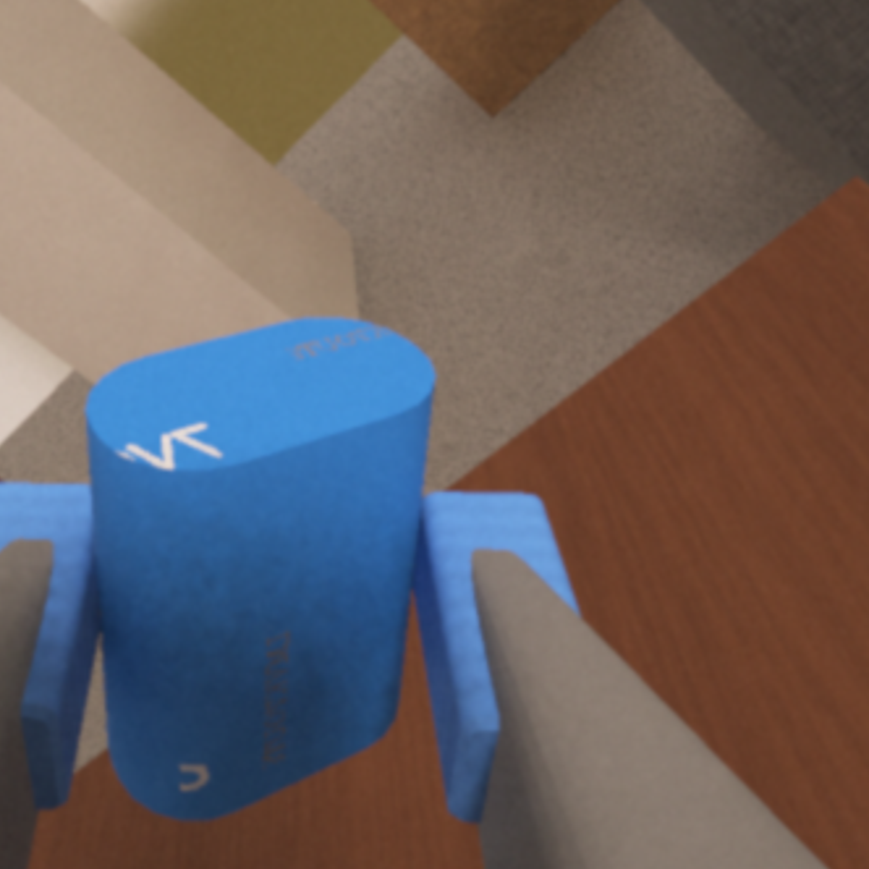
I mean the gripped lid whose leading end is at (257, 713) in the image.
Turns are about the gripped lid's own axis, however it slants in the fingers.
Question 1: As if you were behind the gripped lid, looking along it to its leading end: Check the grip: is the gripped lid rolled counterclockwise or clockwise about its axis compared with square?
Counterclockwise
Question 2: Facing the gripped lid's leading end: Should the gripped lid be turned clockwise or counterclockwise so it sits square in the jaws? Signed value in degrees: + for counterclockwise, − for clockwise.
30
